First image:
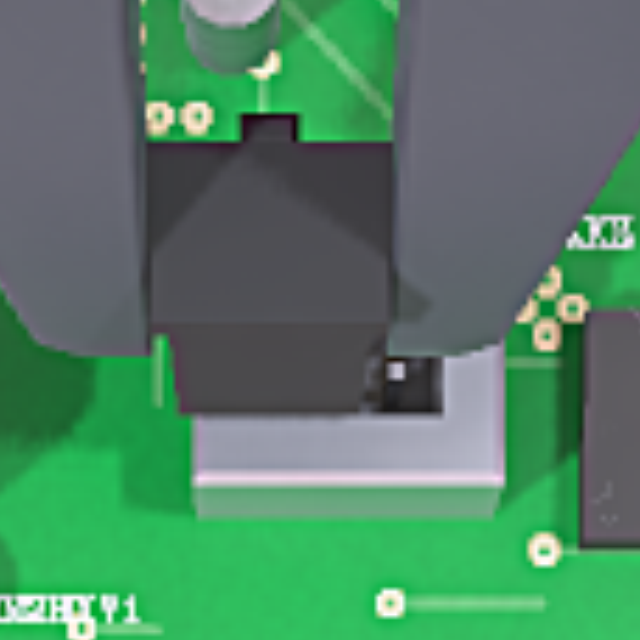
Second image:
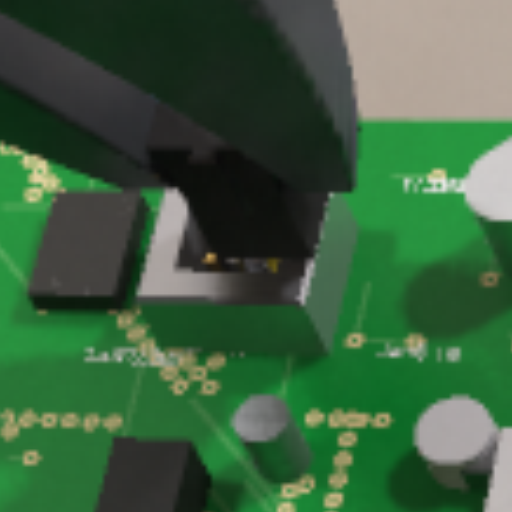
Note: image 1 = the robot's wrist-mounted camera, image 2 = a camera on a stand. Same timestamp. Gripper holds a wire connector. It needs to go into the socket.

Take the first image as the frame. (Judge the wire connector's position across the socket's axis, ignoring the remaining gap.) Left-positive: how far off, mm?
3.7 mm
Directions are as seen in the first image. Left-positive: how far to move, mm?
-3.7 mm
